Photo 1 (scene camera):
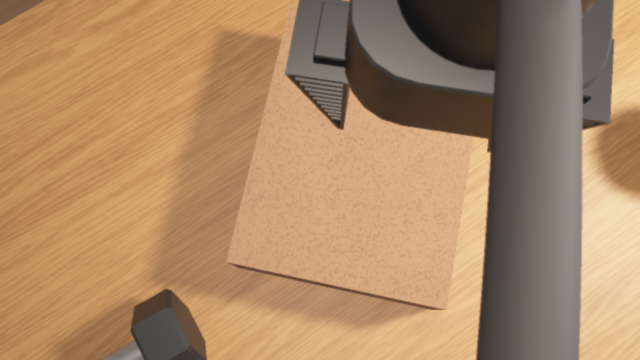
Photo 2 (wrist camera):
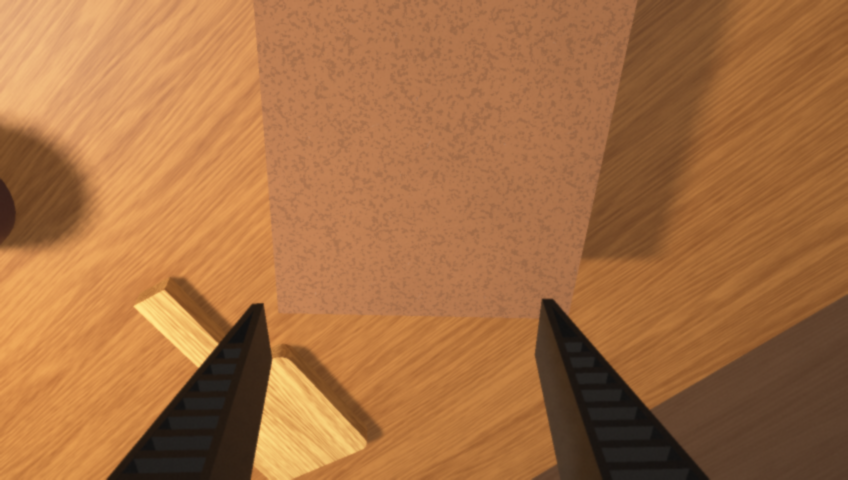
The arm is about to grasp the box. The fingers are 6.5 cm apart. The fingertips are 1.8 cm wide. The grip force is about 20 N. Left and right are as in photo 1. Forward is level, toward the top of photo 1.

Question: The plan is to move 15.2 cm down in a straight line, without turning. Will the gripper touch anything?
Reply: No
